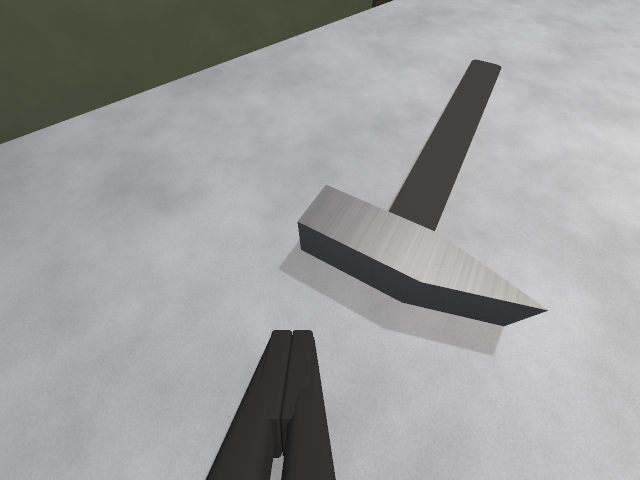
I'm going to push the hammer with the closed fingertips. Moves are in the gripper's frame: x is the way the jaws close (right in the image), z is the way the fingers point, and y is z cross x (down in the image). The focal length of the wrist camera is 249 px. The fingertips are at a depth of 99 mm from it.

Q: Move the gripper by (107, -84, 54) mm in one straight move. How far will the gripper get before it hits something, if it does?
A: About 39 mm

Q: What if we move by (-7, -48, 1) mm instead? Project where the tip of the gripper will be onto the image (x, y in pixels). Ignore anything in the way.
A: (268, 229)
